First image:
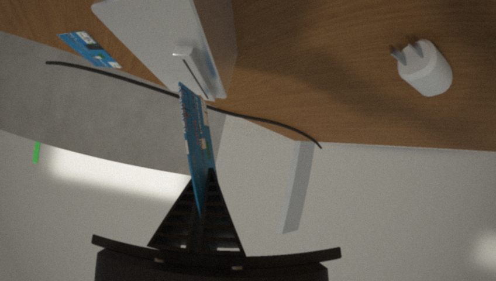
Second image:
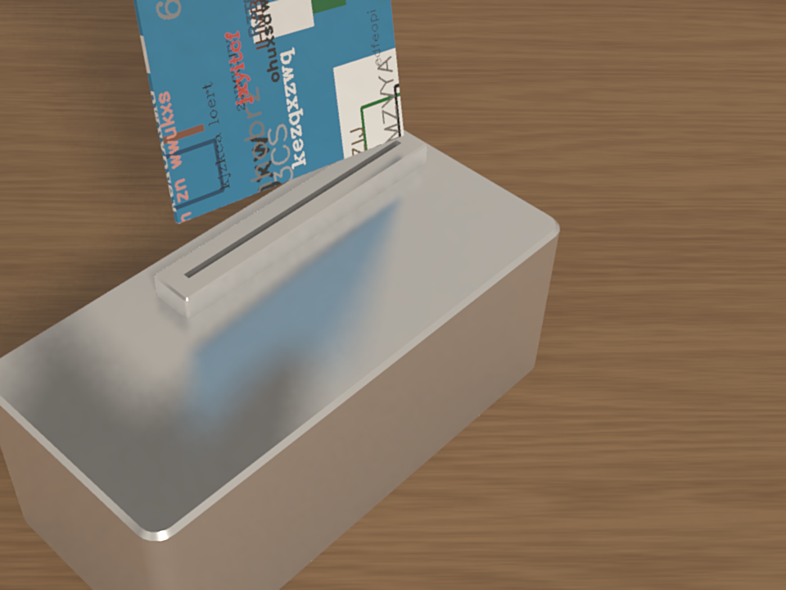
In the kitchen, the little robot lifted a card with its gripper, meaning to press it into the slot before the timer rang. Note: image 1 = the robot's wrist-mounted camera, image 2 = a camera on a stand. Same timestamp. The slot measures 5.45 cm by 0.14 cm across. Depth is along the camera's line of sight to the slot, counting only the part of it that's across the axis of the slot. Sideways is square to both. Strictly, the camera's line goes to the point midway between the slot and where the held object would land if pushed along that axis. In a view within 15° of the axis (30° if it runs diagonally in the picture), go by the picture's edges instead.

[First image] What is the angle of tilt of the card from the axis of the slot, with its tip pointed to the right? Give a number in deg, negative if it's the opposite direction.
-22
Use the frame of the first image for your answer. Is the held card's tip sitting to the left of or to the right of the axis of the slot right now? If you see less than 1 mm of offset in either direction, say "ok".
ok
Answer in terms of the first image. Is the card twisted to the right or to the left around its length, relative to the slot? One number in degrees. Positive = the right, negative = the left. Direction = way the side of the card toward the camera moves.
1
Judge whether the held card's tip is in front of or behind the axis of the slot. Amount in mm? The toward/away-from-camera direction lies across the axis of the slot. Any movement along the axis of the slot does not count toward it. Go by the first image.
0 mm
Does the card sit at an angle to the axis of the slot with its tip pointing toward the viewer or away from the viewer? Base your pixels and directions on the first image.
toward
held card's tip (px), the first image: [195, 94]
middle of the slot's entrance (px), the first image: [198, 83]
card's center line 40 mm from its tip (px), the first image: [205, 164]
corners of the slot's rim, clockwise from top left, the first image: [182, 60], [185, 60], [208, 98], [207, 98]
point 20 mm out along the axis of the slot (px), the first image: [189, 116]
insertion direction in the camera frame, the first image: [0.19, -0.97, 0.13]
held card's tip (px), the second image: [298, 176]
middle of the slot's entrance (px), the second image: [299, 204]
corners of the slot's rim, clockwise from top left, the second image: [187, 271], [393, 142], [398, 145], [193, 275]
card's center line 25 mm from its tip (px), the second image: [279, 39]
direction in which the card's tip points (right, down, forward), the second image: [0.10, 0.90, 0.41]
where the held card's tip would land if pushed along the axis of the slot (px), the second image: [299, 204]
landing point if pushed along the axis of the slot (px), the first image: [198, 83]
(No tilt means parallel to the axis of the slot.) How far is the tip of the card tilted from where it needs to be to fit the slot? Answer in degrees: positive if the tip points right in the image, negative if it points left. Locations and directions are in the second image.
+6°
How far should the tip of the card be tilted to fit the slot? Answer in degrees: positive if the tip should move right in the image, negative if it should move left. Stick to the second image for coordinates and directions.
-6°
